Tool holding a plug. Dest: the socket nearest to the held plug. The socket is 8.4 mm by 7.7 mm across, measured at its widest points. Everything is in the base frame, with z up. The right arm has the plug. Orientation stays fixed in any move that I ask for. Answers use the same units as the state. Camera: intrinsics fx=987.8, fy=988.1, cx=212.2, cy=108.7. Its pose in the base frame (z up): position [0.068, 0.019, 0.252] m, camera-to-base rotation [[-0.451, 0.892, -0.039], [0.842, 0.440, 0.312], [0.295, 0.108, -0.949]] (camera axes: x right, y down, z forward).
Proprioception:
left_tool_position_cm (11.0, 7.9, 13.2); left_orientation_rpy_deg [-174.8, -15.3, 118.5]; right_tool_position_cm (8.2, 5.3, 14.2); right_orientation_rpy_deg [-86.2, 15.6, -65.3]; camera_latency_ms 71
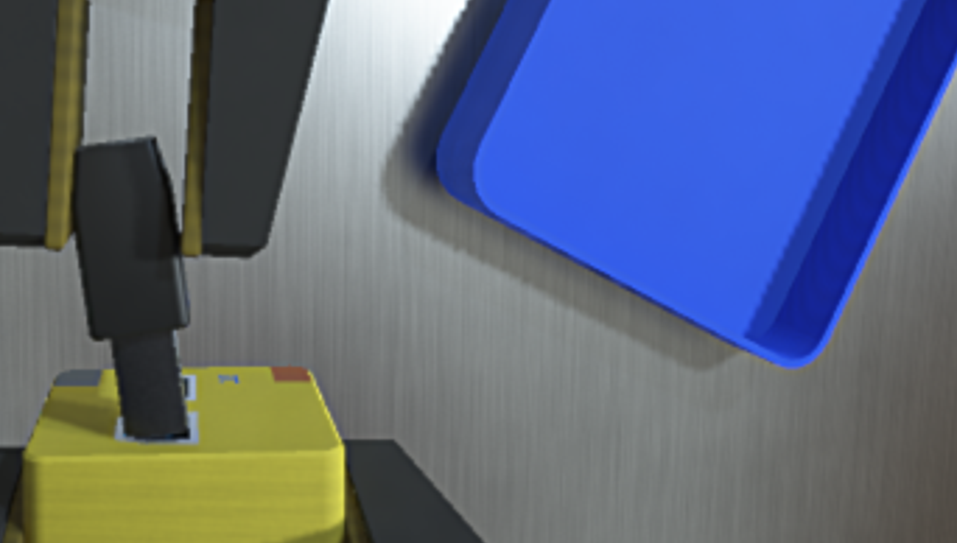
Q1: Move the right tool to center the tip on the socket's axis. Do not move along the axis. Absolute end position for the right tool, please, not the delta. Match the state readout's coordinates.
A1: (8.2, 5.3, 14.1)

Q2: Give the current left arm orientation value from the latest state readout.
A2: [-174.8, -15.3, 118.5]
